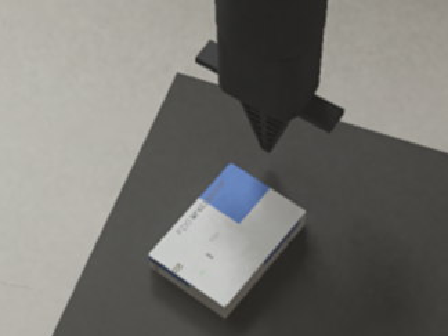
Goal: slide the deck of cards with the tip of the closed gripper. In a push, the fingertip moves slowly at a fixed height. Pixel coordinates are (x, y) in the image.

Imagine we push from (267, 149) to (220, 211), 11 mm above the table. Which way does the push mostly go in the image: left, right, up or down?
down

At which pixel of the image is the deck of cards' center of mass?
(228, 239)

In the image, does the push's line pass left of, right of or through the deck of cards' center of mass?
Left of it

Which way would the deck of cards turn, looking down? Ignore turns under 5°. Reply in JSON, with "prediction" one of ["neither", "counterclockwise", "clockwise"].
{"prediction": "counterclockwise"}
